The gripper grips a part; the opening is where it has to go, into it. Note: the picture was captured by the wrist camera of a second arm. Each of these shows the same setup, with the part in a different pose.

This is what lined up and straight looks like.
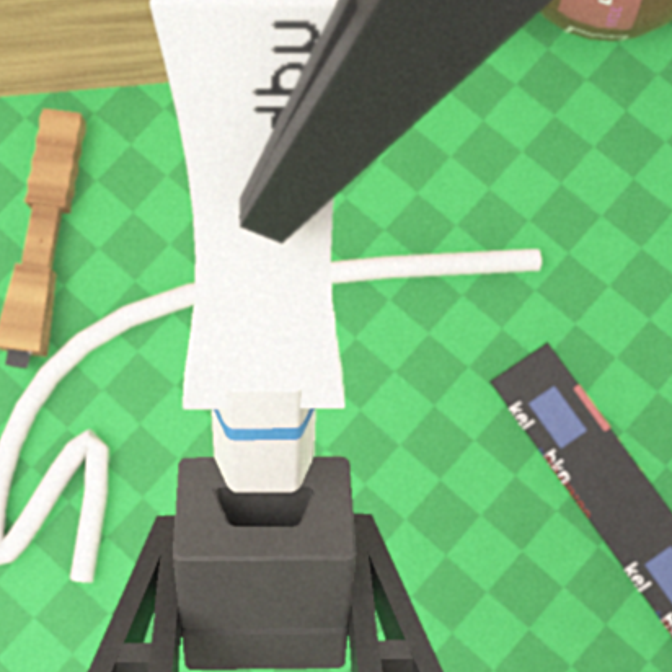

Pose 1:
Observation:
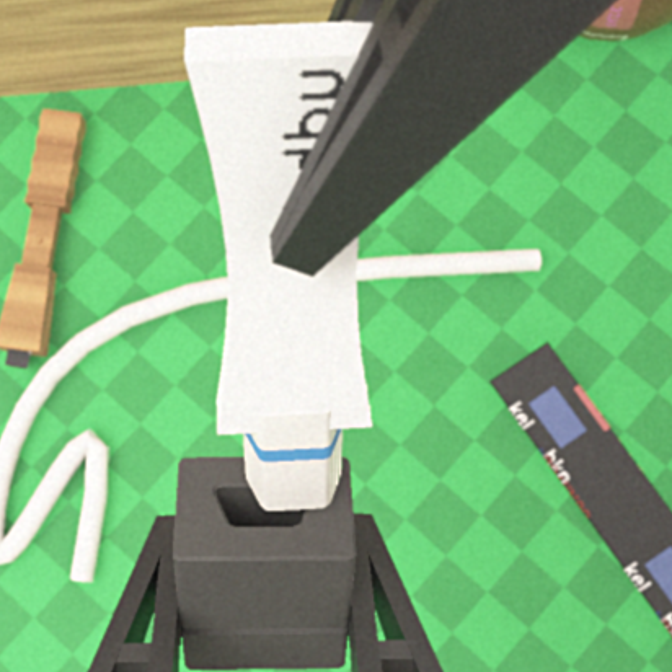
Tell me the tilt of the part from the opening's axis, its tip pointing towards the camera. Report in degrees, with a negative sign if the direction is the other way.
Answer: 0
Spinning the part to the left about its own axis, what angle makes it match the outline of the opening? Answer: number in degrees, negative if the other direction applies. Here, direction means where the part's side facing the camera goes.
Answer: 2
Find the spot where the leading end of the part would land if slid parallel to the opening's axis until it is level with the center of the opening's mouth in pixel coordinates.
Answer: (294, 493)

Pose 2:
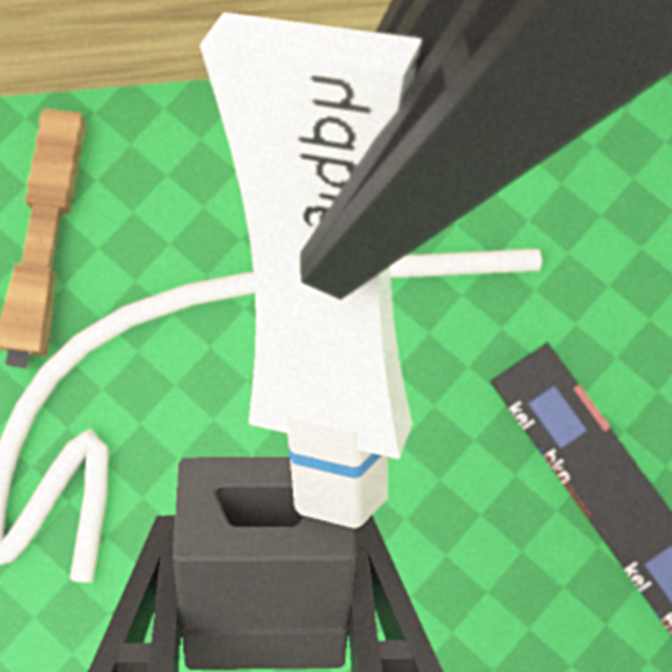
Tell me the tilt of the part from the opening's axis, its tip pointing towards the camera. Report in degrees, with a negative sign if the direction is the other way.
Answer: 0
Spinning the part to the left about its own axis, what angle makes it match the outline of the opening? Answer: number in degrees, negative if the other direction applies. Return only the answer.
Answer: -21
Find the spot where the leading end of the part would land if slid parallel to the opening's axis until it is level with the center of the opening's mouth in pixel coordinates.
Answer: (333, 513)

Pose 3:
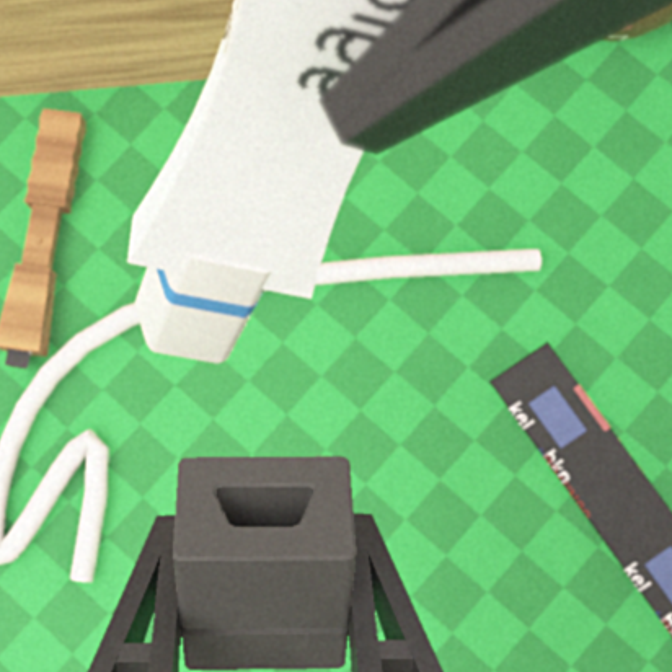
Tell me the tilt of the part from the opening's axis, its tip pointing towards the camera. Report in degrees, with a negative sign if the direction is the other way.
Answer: -15
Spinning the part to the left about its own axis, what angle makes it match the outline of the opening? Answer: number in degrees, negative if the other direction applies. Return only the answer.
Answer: -1
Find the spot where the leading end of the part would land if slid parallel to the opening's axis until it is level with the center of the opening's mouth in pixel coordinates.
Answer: (200, 505)

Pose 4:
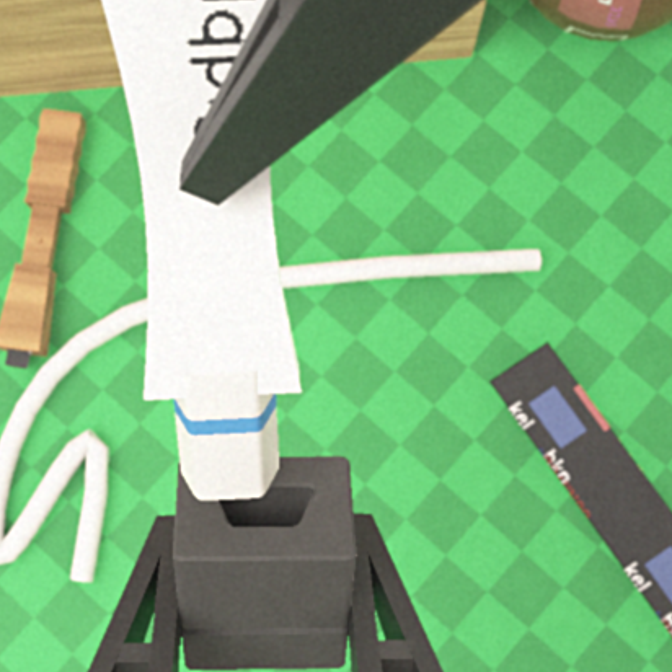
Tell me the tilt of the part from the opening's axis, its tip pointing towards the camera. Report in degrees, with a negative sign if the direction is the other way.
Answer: 14
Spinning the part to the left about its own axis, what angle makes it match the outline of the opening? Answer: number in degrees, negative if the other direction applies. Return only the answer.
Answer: 1
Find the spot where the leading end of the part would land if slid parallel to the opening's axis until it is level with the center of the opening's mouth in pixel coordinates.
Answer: (231, 504)
